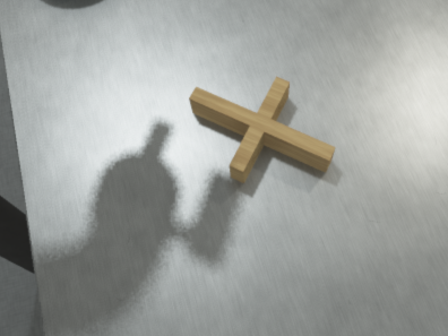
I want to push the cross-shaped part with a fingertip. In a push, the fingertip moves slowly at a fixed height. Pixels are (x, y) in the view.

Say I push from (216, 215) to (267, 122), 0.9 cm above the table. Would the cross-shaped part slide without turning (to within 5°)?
Yes.

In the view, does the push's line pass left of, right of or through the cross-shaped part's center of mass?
Through it

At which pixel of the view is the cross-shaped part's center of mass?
(260, 129)
